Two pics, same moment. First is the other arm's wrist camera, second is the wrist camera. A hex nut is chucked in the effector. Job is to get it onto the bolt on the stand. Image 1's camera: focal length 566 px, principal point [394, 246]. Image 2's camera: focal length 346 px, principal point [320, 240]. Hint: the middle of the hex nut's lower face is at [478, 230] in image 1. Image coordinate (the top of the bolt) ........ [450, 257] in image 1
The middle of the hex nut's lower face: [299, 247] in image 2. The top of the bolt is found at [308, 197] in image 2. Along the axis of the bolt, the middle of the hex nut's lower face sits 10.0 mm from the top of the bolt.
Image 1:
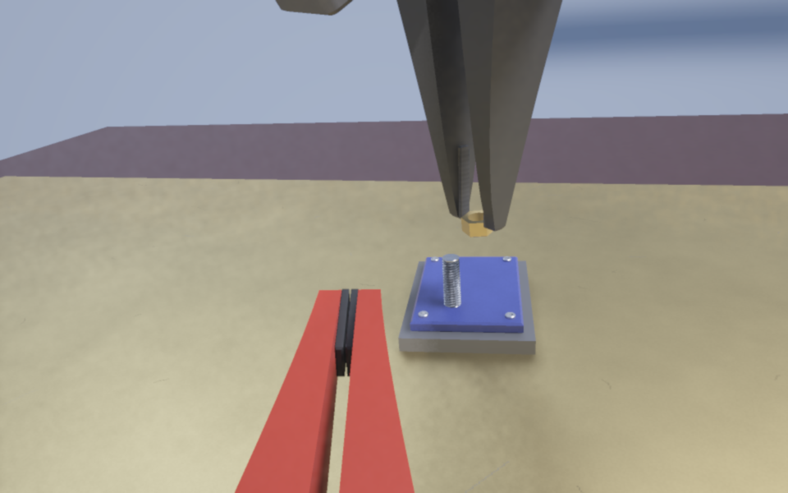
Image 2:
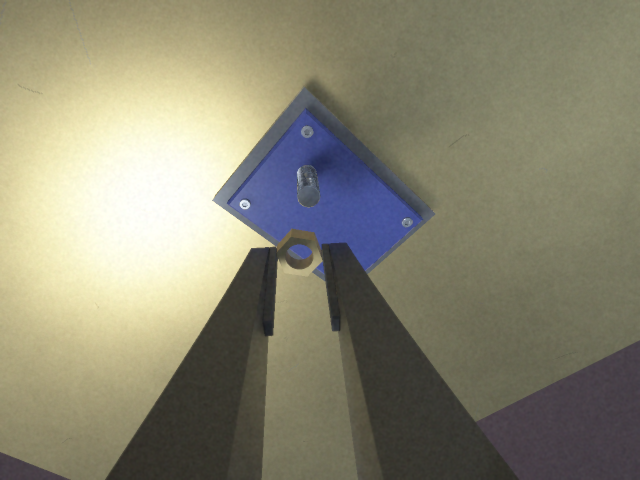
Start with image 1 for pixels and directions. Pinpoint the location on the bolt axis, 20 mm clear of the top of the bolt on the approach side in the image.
[448, 215]

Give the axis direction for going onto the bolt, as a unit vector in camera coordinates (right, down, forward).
[0.08, 0.91, 0.40]

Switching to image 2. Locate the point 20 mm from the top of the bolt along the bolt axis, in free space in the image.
[310, 223]

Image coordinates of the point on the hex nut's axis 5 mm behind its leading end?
[299, 254]

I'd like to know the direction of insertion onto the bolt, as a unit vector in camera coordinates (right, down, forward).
[-0.06, -0.49, 0.87]

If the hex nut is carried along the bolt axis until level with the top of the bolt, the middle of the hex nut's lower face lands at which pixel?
[299, 233]

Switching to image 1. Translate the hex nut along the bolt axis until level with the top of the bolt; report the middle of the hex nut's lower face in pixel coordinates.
[479, 250]

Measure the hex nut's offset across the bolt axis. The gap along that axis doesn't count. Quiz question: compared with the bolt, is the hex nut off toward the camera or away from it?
Away from it

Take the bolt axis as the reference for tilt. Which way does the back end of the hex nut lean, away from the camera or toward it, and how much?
Toward the camera, 4 degrees.

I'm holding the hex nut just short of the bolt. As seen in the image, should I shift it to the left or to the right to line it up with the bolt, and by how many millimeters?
To the left, 12.8 mm

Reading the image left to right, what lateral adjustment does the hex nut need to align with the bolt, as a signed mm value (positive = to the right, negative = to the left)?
-12.8 mm

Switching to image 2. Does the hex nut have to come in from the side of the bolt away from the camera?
Yes
